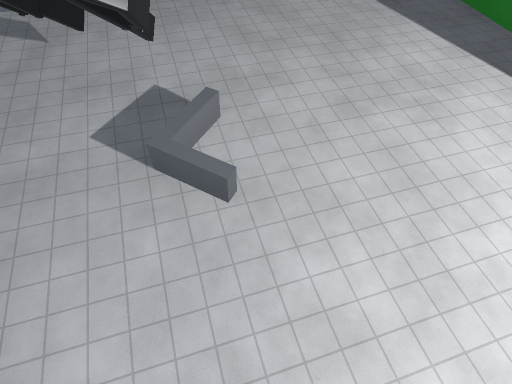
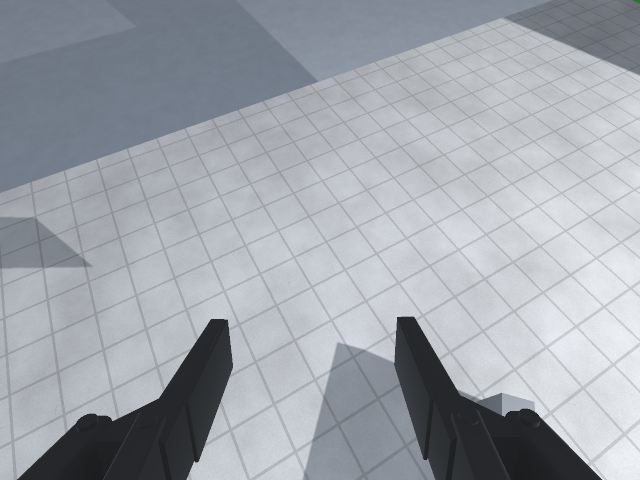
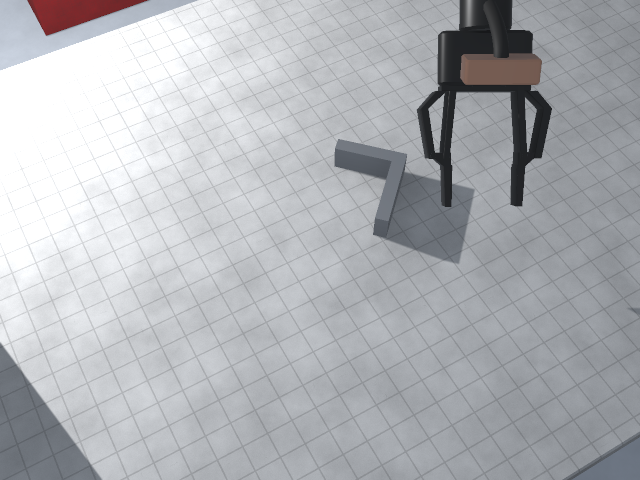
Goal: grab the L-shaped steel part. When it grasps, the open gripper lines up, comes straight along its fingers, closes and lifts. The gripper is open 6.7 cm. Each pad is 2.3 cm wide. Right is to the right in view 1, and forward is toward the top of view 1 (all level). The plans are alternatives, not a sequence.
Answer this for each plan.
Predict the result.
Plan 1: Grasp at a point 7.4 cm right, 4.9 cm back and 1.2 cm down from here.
The fingers miss it, and close on air.
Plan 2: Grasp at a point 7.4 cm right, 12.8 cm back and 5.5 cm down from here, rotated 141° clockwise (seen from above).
It slips out of the fingers as they lift.
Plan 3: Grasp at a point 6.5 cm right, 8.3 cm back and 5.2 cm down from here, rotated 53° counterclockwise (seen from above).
A finger hits the L-shaped steel part on the way in.
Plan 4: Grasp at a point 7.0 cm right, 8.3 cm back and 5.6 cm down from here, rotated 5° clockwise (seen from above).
It's held firmly, and lifts cleanly.
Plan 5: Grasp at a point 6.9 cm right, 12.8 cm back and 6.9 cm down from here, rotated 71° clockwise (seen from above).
A finger hits the L-shaped steel part on the way in.
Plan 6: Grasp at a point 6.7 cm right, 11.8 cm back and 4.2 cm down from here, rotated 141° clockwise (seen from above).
It slips out of the fingers as they lift.
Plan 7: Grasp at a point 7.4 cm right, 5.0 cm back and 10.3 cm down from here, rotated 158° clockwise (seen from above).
A finger hits the table on the way in.
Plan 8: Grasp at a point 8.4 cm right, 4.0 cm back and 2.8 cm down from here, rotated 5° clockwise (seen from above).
The fingers miss it, and close on air.
